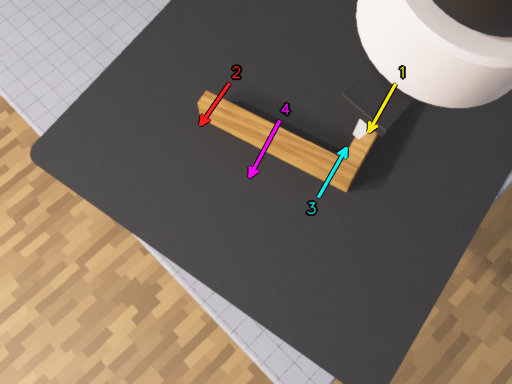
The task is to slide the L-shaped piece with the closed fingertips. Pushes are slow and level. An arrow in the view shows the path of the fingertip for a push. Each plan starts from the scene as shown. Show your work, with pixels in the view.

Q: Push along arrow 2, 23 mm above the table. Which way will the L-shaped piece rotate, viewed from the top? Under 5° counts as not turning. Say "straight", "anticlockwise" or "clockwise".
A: Center of mass: (309, 137)
Path: (228, 84) to (200, 124)
Looking along the push, its line passes 93 mm right of the center of mass.
Pushing on the right turns it counterclockwise.
Answer: anticlockwise

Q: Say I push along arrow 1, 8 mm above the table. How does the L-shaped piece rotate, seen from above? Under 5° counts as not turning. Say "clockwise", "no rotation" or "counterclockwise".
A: Center of mass: (309, 137)
Path: (395, 84) to (369, 131)
Looking along the push, its line passes 45 mm left of the center of mass.
Pushing on the left turns it clockwise.
Answer: clockwise
